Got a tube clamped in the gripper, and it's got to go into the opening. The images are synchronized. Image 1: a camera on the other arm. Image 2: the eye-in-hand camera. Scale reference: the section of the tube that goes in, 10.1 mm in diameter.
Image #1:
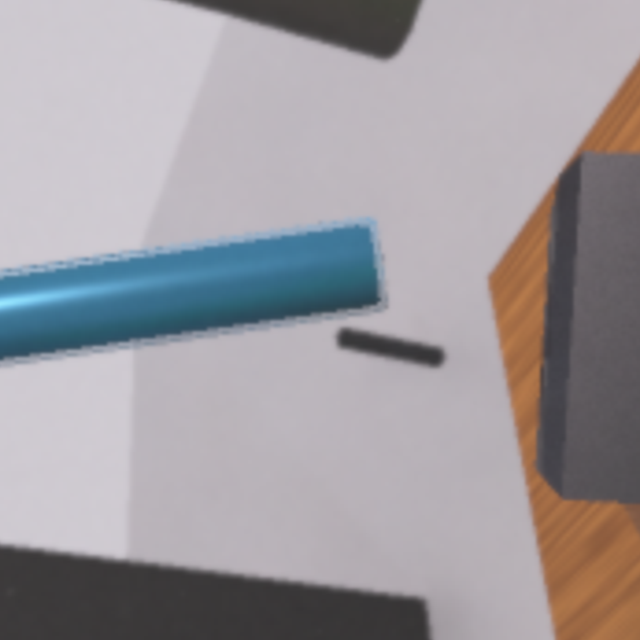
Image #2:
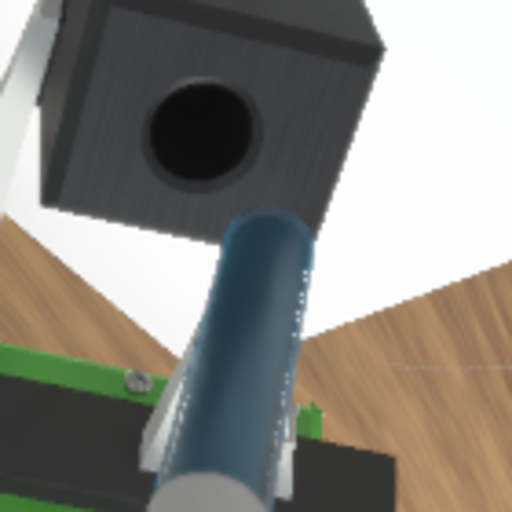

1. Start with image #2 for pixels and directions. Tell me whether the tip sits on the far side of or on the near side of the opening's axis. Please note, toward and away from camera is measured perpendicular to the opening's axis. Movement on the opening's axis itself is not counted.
far side

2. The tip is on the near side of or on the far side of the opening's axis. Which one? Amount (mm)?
far side, 6.6 mm

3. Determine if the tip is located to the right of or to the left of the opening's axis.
right

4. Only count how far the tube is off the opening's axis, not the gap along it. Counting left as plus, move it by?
4.5 mm
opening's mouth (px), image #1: (545, 342)
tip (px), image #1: (382, 263)
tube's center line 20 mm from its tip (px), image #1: (193, 290)
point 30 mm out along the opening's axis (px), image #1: (266, 328)
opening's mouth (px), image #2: (201, 136)
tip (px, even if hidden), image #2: (269, 245)
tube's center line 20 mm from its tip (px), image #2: (249, 336)
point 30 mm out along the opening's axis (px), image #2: (225, 253)
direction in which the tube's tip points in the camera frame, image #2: [0.20, -0.59, 0.78]
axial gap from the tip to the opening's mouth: 17.4 mm
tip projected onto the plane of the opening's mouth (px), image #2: (252, 179)
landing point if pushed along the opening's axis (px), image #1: (550, 271)

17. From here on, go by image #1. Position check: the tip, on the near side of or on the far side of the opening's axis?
near side

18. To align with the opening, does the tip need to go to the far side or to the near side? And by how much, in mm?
far side, 2.9 mm

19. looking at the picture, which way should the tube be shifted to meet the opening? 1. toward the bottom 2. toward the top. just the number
1

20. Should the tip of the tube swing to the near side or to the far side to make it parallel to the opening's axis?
near side
